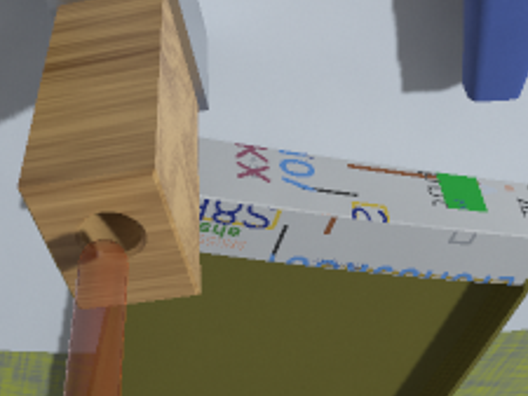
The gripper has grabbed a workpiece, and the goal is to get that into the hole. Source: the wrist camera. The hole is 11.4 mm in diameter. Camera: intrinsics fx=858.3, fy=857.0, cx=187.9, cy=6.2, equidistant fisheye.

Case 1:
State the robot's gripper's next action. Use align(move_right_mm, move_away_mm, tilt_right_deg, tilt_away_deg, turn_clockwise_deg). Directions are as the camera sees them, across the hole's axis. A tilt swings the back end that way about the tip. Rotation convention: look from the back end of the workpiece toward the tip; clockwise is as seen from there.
align(0.8, -0.4, 0, 0, 0)
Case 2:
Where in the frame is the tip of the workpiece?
(105, 245)
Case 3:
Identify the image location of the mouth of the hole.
(110, 236)
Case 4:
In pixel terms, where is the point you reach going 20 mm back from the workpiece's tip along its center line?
(97, 335)
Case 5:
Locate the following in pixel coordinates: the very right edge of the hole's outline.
(141, 239)
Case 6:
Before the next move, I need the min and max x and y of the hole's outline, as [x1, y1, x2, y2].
[79, 215, 141, 257]
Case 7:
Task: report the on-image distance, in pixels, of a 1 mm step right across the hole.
5.5
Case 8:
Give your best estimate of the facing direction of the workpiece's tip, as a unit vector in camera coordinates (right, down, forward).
[0.00, -0.54, 0.84]
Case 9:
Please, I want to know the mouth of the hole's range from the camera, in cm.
15.7 cm
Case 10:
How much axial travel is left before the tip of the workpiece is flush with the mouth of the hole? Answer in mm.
1.9 mm
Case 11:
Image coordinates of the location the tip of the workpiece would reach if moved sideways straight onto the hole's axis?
(109, 244)
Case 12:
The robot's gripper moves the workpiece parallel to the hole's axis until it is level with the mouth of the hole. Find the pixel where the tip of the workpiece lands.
(106, 237)
